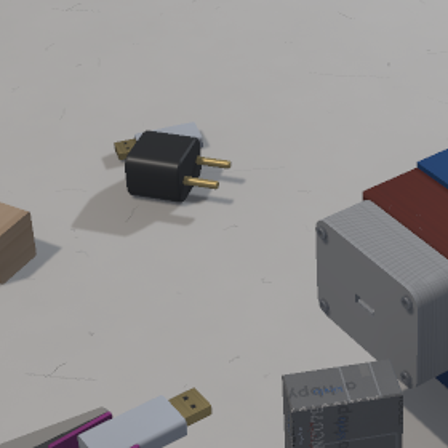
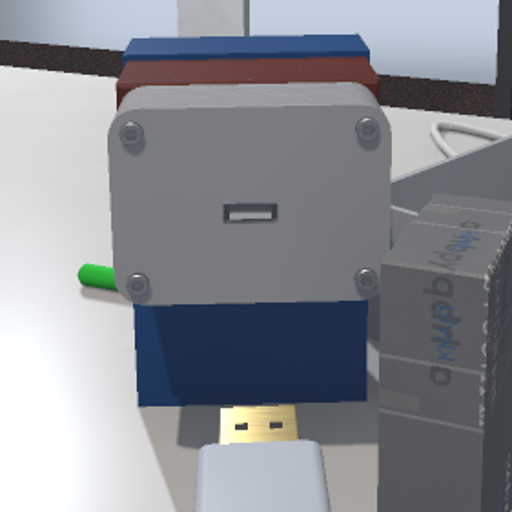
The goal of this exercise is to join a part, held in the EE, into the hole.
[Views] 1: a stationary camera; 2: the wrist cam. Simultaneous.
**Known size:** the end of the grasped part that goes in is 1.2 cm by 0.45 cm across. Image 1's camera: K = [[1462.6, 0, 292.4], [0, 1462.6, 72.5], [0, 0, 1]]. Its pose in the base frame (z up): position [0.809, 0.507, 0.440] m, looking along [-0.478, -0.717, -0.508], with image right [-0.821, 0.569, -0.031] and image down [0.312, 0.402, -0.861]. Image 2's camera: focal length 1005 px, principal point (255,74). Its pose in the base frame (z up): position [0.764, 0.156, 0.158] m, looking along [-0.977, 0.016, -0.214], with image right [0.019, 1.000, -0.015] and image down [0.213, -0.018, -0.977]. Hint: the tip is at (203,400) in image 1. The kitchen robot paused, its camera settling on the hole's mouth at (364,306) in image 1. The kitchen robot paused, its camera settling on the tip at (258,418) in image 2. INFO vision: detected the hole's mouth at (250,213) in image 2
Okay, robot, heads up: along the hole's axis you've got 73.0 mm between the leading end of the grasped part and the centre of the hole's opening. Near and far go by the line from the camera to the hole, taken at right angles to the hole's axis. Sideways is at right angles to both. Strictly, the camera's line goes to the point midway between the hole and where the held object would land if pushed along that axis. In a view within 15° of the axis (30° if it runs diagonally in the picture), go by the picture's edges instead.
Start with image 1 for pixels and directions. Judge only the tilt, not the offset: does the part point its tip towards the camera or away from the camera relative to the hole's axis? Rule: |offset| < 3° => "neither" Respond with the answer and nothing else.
neither
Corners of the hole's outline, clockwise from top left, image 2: (222,203), (277,202), (277,223), (223,224)
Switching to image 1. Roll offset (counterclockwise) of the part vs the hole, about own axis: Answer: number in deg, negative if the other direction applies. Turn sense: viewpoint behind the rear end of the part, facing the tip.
1
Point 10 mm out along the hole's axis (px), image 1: (343,316)
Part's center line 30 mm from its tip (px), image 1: (130,436)
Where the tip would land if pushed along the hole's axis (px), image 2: (251,243)
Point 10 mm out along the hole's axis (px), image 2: (251,229)
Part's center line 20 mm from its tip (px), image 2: (261,498)
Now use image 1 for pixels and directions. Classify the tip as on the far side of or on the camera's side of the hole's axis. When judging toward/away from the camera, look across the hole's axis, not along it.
Far side
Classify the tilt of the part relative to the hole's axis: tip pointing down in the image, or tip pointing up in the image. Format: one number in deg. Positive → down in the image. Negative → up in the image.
0
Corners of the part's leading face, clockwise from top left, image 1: (194,386), (211,404), (212,414), (195,396)
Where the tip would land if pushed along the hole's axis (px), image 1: (364,321)
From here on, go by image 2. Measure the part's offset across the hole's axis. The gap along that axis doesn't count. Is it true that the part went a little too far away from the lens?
Yes
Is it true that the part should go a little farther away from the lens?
No
